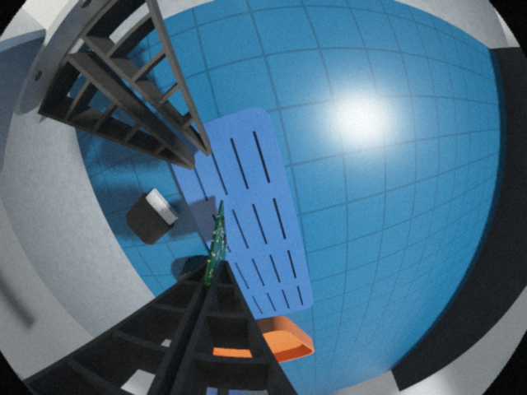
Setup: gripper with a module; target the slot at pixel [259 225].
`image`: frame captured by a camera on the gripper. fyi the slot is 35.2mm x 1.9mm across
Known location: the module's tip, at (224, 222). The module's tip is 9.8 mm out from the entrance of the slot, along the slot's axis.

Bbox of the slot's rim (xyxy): [251, 203, 267, 244]
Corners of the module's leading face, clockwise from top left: (220, 199), (223, 199), (227, 242), (224, 242)
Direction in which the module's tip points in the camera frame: [-0.07, -0.43, 0.90]
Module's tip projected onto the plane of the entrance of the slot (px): (226, 216)
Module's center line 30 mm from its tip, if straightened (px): (215, 250)
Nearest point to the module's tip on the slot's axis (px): (260, 232)

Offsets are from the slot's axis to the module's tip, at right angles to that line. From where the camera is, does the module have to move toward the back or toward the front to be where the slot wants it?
back

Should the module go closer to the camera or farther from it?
Farther

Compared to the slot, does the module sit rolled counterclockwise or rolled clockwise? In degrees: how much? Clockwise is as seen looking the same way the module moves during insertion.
Clockwise, 17 deg

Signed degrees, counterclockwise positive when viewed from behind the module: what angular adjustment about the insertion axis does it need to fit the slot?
+17

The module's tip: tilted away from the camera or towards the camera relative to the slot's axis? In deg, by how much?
Towards, 4 deg

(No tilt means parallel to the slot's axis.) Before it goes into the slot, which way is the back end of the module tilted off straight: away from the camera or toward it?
The back end is tilted 4° away from the camera.

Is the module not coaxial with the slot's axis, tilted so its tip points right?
No

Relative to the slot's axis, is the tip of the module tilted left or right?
Left
